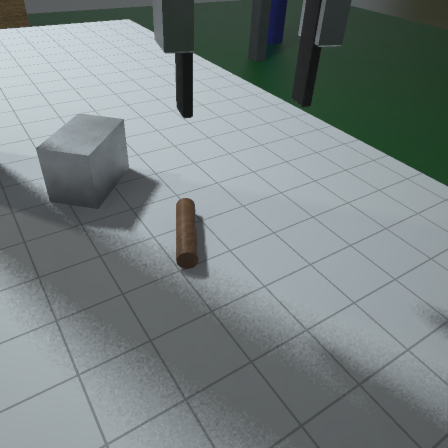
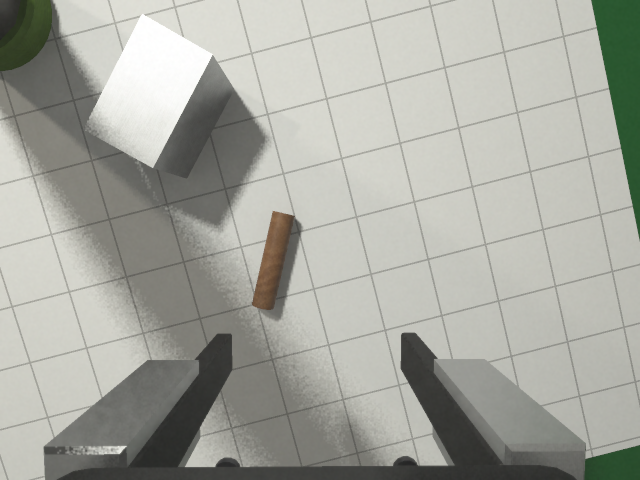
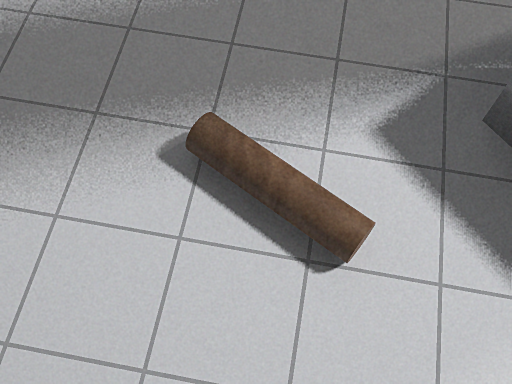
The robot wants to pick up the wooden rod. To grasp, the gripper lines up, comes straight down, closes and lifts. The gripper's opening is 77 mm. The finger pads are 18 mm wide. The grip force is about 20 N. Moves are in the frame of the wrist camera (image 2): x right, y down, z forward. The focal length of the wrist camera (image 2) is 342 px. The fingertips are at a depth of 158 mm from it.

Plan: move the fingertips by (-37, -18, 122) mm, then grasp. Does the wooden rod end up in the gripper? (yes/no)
yes

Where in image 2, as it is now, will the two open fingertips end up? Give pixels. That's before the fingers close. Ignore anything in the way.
(226, 280) and (320, 280)
